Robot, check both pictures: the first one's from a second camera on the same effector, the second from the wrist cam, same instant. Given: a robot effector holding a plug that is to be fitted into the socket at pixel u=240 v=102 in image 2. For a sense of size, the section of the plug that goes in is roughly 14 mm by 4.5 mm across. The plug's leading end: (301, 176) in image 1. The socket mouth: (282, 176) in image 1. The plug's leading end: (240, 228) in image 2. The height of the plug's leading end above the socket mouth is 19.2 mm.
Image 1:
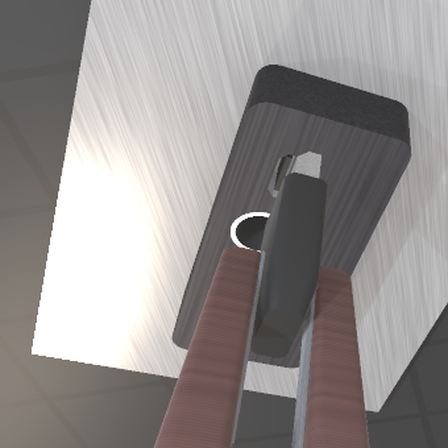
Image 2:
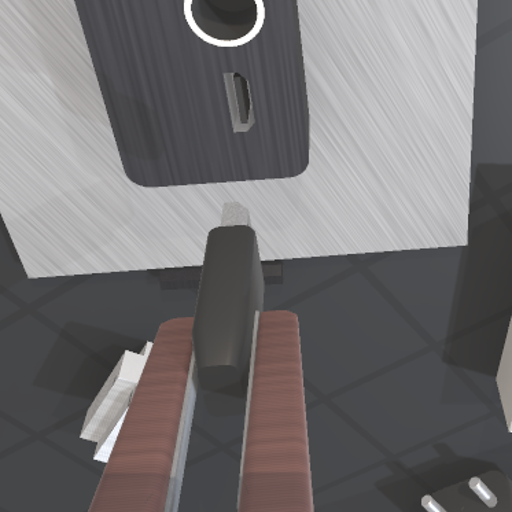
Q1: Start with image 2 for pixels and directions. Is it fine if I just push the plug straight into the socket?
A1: No. Move the plug 3.8 mm left and 17.4 mm towards the camera. Then slide it straight in.
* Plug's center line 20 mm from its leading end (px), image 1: (290, 246)
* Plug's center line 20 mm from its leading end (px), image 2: (232, 301)
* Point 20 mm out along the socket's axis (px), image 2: (230, 158)
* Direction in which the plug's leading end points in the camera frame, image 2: [-0.09, -0.56, 0.82]
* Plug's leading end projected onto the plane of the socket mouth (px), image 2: (248, 172)
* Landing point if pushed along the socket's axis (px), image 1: (307, 121)
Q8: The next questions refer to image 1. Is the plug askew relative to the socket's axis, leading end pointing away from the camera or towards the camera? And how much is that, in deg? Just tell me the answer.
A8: 0°
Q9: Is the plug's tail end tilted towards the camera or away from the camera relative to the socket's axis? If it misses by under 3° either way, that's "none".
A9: none
